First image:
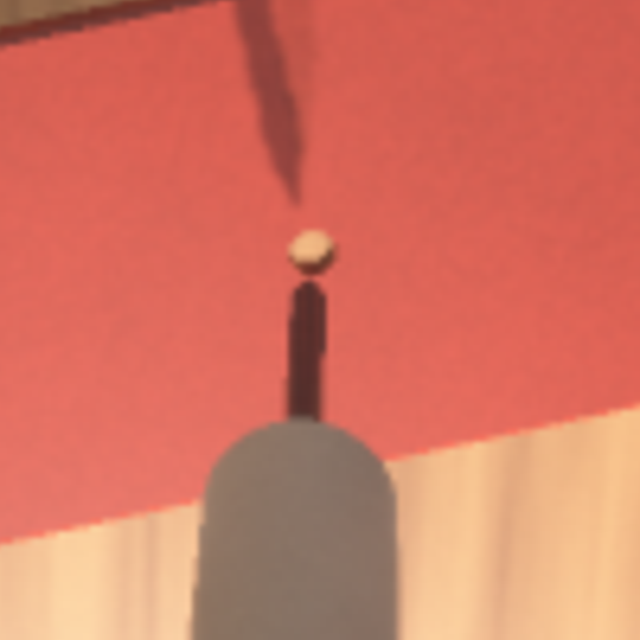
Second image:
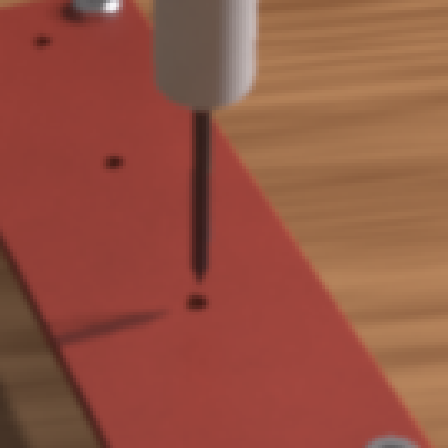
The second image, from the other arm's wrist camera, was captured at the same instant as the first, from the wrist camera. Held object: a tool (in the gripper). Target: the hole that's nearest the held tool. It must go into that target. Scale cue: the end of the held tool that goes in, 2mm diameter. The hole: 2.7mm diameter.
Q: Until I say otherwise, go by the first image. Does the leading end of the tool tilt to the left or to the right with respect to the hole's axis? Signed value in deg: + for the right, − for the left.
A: 8
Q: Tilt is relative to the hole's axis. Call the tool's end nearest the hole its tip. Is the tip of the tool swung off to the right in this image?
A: Yes.
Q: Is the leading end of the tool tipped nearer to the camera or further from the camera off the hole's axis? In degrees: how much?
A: 3° further
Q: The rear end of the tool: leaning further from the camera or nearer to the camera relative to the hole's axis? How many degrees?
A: 3° nearer
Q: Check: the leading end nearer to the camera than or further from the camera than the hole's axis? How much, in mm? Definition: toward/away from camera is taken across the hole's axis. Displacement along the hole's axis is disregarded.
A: 0 mm
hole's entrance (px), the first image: (312, 253)
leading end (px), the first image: (309, 279)
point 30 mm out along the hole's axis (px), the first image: (394, 483)
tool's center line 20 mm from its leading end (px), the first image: (303, 428)
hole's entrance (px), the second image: (195, 302)
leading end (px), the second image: (199, 284)
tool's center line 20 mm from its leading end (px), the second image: (202, 146)
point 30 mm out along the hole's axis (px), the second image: (192, 63)
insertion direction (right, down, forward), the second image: [0.00, 0.70, 0.71]
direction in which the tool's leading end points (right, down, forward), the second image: [-0.03, 0.59, 0.81]
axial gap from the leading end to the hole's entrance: 3 mm
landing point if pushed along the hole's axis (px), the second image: (199, 305)
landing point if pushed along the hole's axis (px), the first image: (302, 260)
